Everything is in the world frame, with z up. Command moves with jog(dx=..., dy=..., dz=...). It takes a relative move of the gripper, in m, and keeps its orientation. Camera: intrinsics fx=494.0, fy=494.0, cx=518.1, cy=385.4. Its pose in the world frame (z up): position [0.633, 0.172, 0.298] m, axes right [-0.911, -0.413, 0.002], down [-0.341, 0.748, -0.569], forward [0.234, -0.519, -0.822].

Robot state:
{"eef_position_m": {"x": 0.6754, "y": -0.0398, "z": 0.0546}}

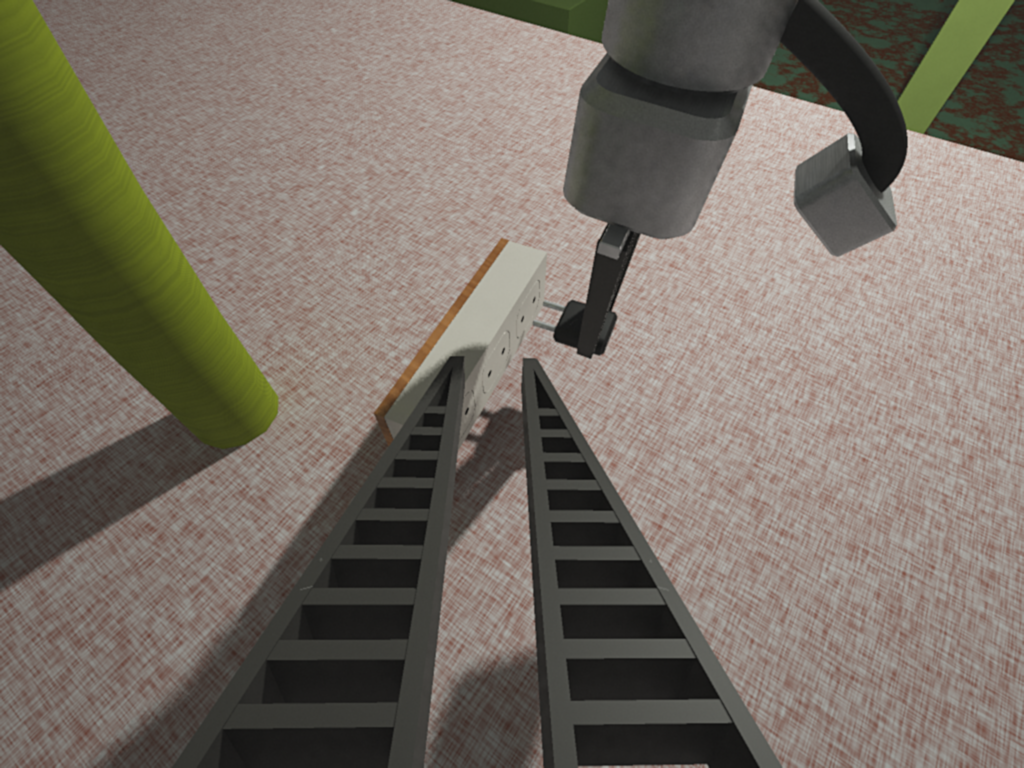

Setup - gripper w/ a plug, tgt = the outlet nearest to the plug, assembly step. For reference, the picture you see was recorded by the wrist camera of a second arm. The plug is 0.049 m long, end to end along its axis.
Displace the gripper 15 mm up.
jog(dx=0.0000, dy=0.0000, dz=0.0150)
